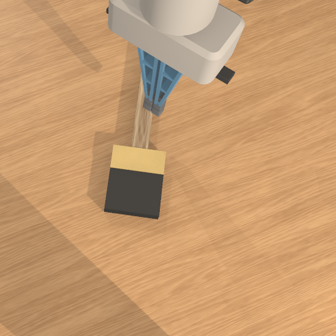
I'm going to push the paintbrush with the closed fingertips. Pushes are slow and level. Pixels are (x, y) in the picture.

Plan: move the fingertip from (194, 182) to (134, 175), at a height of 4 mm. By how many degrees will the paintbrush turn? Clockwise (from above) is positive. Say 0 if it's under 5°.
19
